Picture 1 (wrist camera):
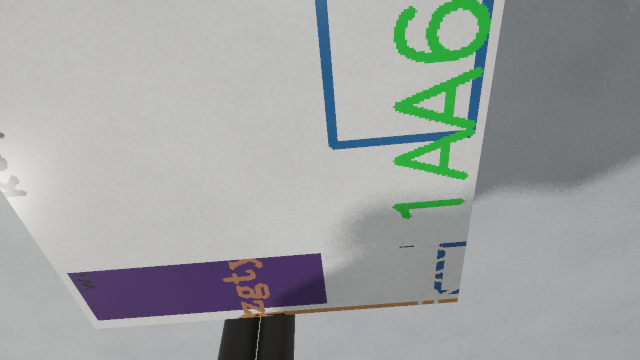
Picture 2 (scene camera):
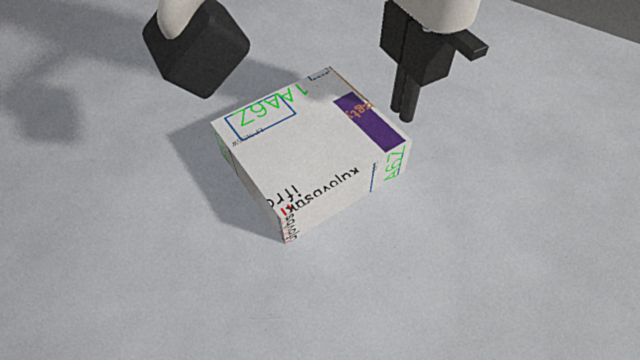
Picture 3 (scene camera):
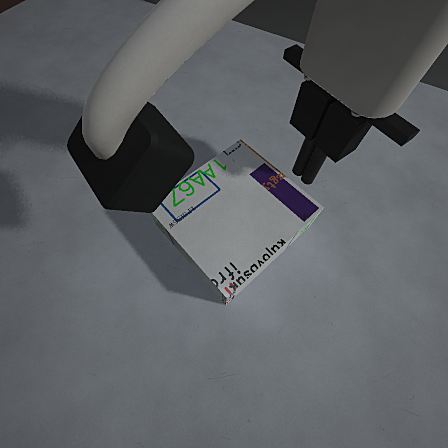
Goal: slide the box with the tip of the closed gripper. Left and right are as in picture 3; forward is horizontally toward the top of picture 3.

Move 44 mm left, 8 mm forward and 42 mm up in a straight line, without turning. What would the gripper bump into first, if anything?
Nothing
